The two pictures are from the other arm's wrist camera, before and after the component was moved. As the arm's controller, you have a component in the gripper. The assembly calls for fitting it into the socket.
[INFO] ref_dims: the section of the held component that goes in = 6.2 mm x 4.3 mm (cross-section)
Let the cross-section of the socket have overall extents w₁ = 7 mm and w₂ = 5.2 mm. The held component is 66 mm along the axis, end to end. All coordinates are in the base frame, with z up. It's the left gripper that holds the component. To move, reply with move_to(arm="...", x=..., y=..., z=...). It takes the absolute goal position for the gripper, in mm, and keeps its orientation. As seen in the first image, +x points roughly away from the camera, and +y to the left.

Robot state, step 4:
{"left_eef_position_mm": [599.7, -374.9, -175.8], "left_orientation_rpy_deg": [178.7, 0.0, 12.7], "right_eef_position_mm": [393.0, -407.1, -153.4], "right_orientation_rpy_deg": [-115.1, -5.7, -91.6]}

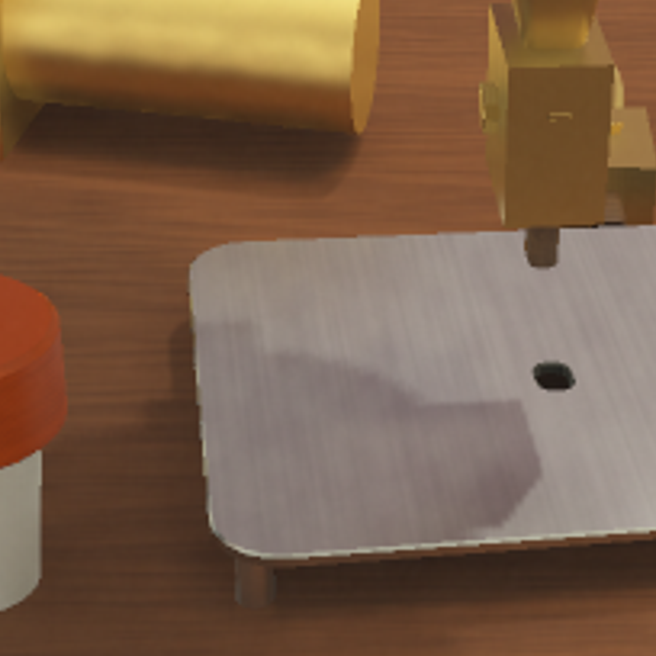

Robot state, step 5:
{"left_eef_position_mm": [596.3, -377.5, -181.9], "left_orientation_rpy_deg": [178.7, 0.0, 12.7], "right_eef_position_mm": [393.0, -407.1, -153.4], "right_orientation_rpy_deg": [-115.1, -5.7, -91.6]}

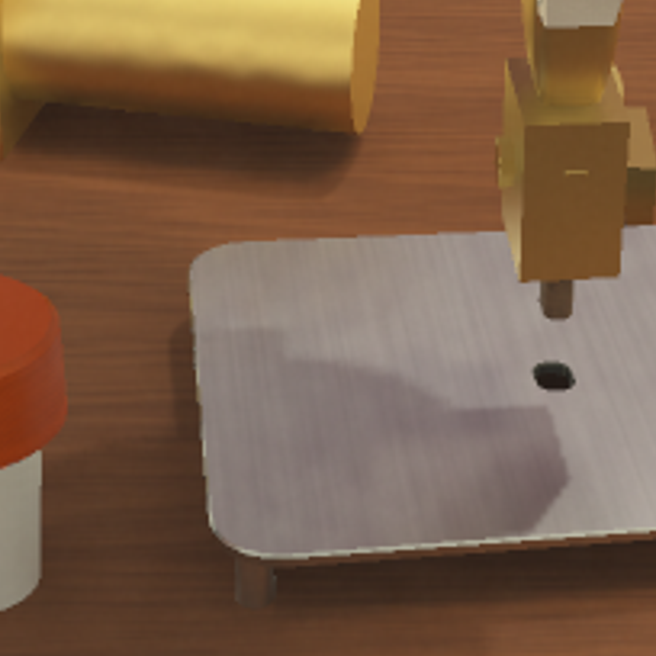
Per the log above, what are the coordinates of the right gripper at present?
[393.0, -407.1, -153.4]
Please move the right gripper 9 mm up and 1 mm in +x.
move_to(arm="right", x=394.0, y=-407.1, z=-144.4)
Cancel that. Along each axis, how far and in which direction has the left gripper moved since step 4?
[-3.4, -2.6, -6.1]
